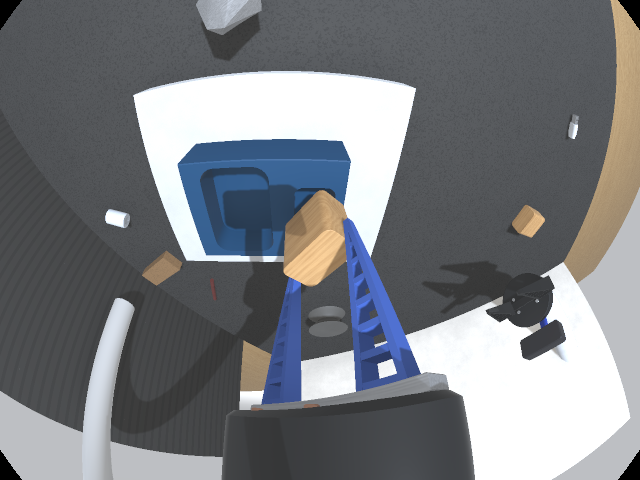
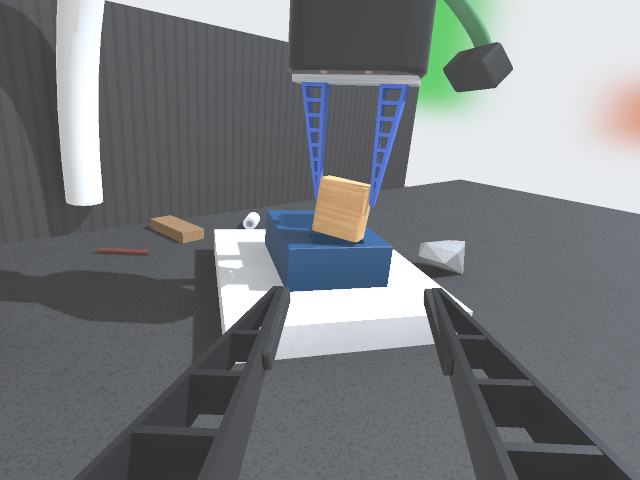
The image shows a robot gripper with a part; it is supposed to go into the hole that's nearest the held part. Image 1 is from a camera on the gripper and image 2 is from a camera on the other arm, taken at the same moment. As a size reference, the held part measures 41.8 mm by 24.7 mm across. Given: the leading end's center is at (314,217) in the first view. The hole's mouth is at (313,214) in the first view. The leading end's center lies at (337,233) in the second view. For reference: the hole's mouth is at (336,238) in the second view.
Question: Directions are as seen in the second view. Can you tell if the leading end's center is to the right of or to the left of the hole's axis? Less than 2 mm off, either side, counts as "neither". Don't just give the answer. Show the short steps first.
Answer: Leading end at (337,233), hole at (336,238)
Gap along the axis ≈ 4.9 mm
Pushed straight in, it lands at (337,238)
Its miss has a component of 1.3 px to the right
Scale that way ≈ 1.16 px/mm
Offset = 1.3 / 1.16 = 1.1 mm
=> neither
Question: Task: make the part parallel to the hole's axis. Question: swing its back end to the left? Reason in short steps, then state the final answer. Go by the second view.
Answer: Leading end at (337,233)
30 mm back along its center line: (344,199)
If it were straight, that would be at (341,199)
The difference has a component of 3.2 px to the right
At about 1.2 px/mm, that's 3.2 / 1.2 = 2.7 mm
Its back end leans asin(2.7 / 30) = 5° that way, so its leading end points to the left
=> yes
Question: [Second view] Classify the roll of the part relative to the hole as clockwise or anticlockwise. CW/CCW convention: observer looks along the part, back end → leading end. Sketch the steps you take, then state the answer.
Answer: Across its leading end, its midline runs from (315,227) to (360,239)
Matched to the hole, that would run from (314,231) to (360,235)
So it's rolled about 38° clockwise
=> clockwise
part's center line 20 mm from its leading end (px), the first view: (316,234)
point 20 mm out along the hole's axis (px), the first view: (315,232)
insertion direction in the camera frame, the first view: [-0.07, -0.70, 0.71]
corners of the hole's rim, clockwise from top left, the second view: (306,233), (354,233), (367,244), (314,244)
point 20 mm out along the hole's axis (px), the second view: (338,216)
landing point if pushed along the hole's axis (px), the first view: (313,213)
